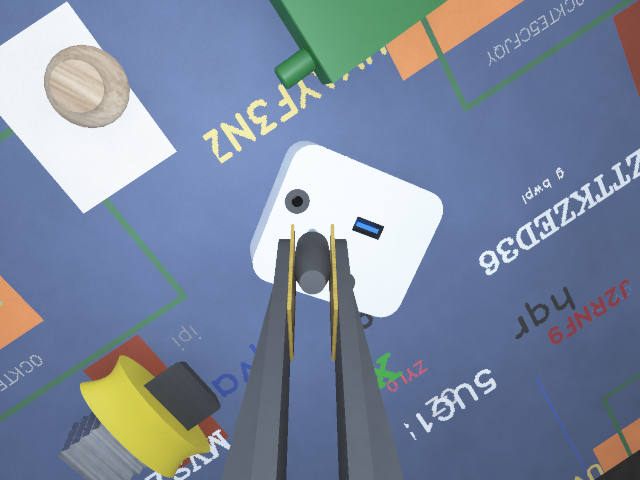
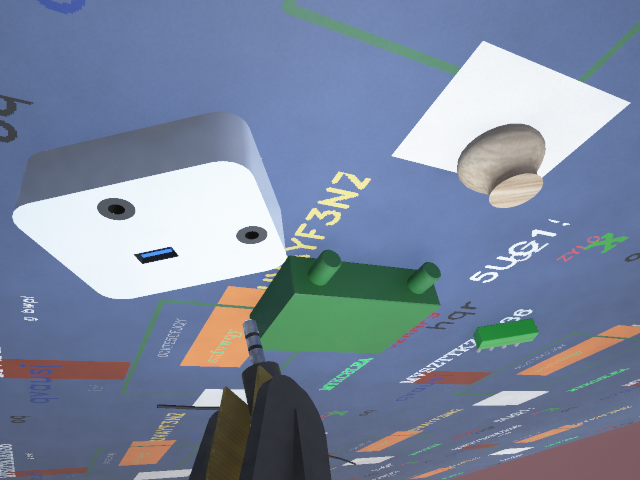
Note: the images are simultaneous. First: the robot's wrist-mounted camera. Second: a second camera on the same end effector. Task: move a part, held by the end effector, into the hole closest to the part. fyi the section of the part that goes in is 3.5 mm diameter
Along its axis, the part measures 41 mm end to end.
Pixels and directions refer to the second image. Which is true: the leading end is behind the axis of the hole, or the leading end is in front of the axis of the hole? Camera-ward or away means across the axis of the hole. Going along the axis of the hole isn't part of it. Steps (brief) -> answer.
The second image: leading end at (248, 321), hole at (251, 235)
The first image: leading end at (312, 233), hole at (297, 201)
Let g be the gap along the axis, d the offset away from the second image's camera, and s the offset to the right in the second image
s ≈ -2.5 mm
In the second image it looks 22.1 mm out along the axis: 0.82 g + 0.57 d + 0.01 s = 22.1
In the first image it looks -2.2 mm across the axis (right is positive): 0.95 d - 0.3 s = -2.2
Solving: g = 29.1 mm, d = -3.1 mm
=> In front
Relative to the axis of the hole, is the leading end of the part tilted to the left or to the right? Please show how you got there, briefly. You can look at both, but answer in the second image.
Leading end at (248, 321)
10 mm back along its center line: (257, 356)
If it were straight, that would be at (251, 359)
The difference has a component of 6.0 px to the right
At about 4.14 px/mm, that's 6.0 / 4.14 = 1.4 mm
Its rear end leans asin(1.4 / 10) = 8° that way, so its leading end points to the left
=> Left
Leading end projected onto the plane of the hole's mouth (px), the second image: (242, 229)
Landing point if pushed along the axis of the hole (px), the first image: (297, 212)
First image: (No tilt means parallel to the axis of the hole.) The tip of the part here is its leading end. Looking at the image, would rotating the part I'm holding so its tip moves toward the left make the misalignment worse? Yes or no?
No
